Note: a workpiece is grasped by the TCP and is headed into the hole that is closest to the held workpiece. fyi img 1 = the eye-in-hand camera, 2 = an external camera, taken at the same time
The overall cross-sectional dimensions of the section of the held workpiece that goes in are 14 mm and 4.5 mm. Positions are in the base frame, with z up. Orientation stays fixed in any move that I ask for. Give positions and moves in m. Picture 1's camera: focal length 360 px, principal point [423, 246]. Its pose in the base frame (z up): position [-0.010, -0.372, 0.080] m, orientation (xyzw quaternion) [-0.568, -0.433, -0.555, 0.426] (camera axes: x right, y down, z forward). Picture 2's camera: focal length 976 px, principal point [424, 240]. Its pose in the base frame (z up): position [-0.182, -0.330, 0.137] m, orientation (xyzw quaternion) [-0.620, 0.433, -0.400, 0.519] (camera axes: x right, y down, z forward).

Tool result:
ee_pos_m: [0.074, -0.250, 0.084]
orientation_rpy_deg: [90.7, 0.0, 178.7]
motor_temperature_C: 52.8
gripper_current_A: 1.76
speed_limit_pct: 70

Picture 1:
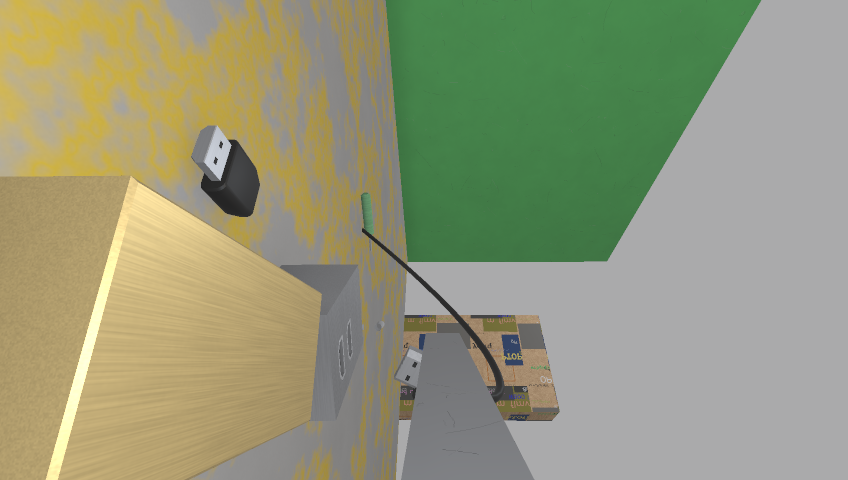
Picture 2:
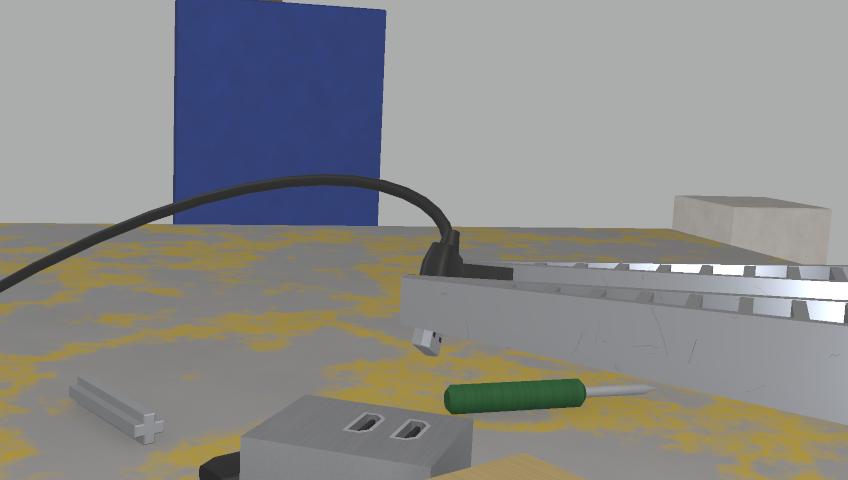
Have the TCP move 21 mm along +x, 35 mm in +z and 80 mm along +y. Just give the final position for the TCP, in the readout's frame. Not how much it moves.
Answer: [0.095, -0.170, 0.119]
